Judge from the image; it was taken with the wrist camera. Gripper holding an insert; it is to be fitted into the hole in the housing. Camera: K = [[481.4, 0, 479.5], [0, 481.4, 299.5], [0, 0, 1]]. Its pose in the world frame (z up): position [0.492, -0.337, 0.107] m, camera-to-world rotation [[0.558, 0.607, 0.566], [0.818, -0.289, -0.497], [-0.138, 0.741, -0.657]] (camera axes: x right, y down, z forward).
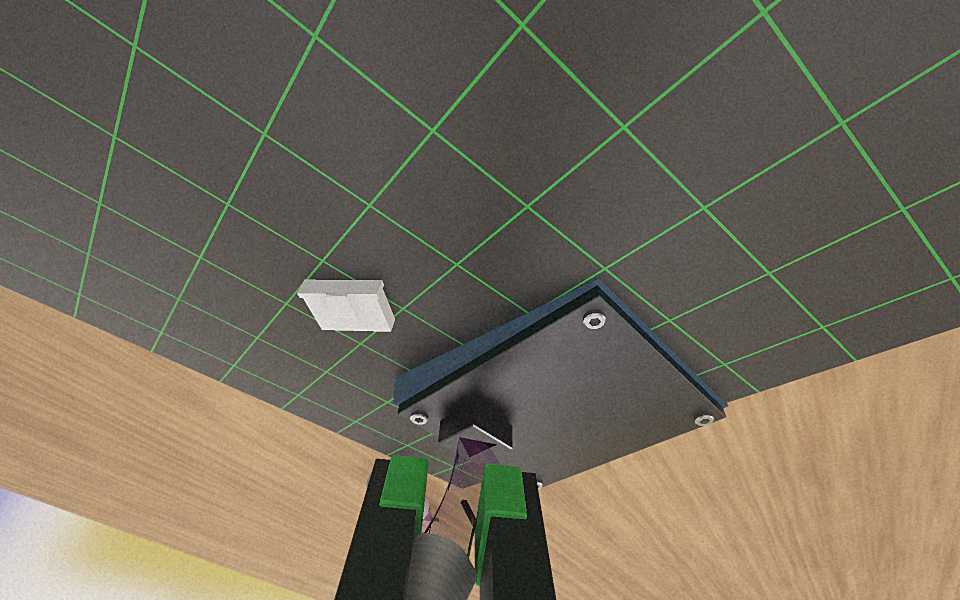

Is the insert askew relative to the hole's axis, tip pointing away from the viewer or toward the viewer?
away
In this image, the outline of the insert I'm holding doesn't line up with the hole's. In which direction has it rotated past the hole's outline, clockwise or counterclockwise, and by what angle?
Clockwise, 25°.
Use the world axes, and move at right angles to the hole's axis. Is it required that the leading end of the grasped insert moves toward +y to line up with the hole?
no
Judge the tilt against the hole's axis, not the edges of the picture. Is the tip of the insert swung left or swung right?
It's swung right.
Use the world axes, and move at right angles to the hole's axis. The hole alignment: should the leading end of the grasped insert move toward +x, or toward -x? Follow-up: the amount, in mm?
5.8 mm +x
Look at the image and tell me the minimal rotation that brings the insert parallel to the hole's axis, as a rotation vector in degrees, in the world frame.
[-7, 13, -2]
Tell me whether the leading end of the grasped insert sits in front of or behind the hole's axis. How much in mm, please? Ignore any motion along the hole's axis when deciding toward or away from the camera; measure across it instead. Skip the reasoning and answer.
8.6 mm in front
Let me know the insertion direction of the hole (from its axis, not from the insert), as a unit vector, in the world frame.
[0.02, -0.14, -0.99]
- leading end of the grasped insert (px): [482, 445]
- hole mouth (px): [475, 446]
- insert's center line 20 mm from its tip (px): [463, 503]
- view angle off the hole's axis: 60 degrees
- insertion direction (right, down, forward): [0.04, -0.68, 0.73]
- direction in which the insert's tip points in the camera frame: [0.27, -0.56, 0.78]
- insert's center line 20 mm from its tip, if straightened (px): [479, 510]
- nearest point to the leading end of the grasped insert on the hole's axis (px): [474, 459]
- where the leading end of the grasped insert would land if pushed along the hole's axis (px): [482, 432]
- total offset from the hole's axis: 8.9 mm
